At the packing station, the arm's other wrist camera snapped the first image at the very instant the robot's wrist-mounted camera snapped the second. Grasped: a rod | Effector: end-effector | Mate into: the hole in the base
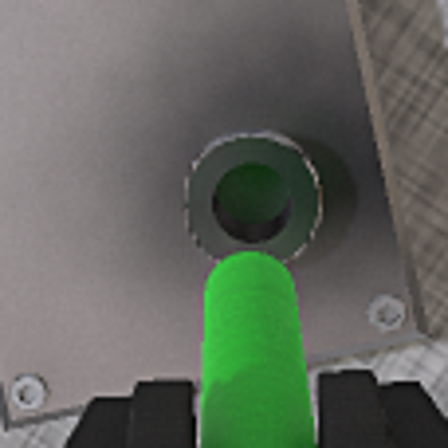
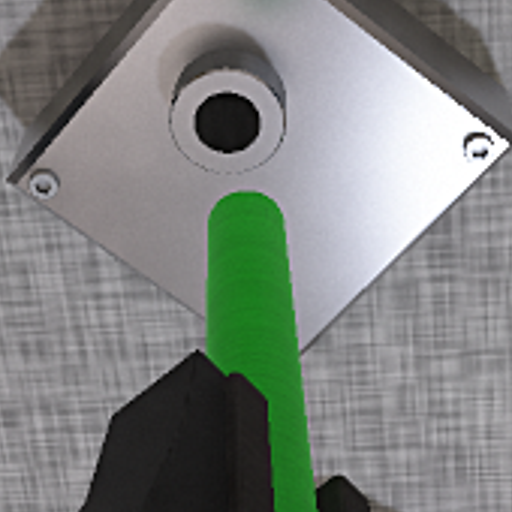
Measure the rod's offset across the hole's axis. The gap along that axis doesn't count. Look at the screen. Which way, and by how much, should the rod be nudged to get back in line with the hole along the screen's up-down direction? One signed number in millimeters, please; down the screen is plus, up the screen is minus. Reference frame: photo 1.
-6.2 mm

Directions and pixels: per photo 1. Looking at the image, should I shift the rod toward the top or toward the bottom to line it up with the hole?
Shift it toward the top of the image.

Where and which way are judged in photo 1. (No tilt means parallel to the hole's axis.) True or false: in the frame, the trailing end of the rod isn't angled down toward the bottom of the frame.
False
